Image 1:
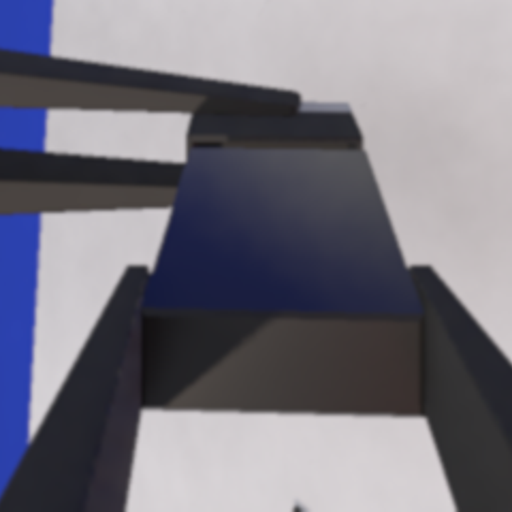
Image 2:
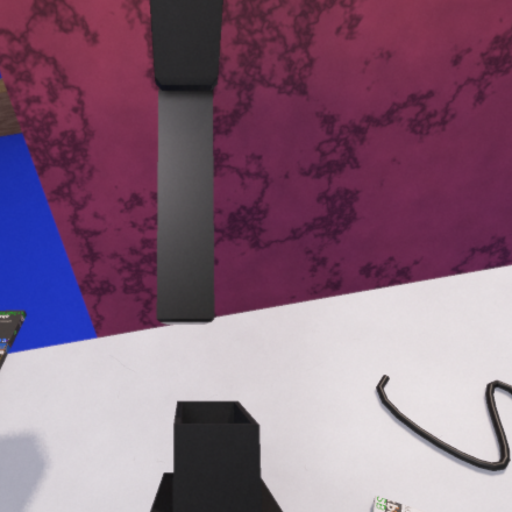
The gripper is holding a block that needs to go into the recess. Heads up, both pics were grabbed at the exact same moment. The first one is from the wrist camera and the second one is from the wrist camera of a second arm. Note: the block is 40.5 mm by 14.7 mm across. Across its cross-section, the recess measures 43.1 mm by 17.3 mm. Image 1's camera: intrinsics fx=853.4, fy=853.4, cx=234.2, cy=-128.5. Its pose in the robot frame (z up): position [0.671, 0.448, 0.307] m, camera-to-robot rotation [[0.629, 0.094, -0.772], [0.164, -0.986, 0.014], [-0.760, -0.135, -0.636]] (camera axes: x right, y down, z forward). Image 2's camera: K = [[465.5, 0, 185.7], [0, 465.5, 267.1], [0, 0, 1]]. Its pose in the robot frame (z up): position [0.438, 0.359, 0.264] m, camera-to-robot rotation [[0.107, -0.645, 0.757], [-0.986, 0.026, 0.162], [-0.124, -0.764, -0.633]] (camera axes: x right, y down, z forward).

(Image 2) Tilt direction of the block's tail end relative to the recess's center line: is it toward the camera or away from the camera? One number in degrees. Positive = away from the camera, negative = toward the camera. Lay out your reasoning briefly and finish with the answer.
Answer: Tip at [185, 323]
50 mm back along its center line: [185, 161]
If it were straight, that would be at [185, 163]
The difference has a component of 1.5 px toward the camera
At about 1.23 px/mm, that's 1.5 / 1.23 = 1.2 mm
Its tail end leans asin(1.2 / 50) = 1° that way, so its tip points away from the camera
Answer: -1

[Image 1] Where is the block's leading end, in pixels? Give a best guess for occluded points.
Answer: [277, 180]

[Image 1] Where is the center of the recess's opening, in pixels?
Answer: [274, 175]

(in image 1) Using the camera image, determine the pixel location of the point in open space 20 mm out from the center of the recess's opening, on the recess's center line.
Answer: [276, 204]

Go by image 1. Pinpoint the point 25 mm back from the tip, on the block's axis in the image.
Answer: [278, 222]

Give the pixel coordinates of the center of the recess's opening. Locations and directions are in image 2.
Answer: [211, 410]

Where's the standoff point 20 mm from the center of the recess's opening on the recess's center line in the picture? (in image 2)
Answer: [210, 340]

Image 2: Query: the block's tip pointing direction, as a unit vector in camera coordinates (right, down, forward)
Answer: [0.00, 0.99, -0.13]

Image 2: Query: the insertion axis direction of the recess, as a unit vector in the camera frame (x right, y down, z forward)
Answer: [0.00, 0.99, -0.16]

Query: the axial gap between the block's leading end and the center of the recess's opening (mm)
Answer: 25.0

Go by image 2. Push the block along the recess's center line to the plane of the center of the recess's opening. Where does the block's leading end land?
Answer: [185, 410]

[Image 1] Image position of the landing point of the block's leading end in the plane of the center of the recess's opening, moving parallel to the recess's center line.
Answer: [275, 147]
